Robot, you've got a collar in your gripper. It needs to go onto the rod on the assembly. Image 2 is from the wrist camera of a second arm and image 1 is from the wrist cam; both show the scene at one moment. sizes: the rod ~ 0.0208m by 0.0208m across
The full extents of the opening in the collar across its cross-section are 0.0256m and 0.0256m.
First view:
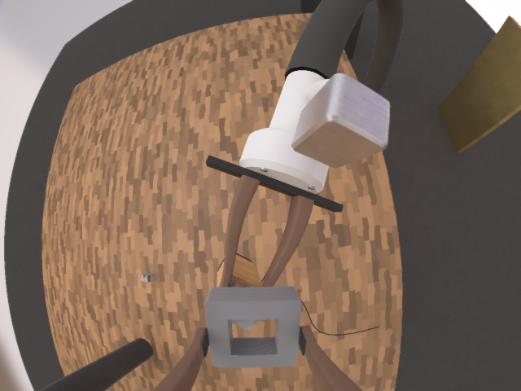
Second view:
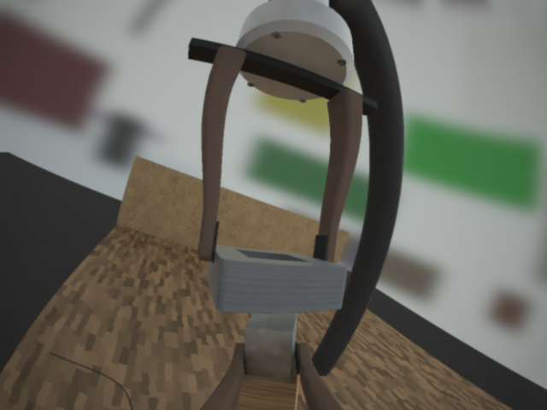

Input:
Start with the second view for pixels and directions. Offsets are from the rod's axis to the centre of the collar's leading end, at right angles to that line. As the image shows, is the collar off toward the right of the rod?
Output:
No
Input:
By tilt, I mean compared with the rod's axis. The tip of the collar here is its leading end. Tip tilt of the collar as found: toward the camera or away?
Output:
As found, the tip is tilted 4.0° toward the camera.
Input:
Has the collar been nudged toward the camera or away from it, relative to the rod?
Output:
Toward it
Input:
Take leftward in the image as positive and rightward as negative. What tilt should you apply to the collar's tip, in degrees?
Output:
-6.4°
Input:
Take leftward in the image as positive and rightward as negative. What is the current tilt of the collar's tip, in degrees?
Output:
6.4°
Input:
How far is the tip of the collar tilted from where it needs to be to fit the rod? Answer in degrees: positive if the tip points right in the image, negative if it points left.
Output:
-6.4°
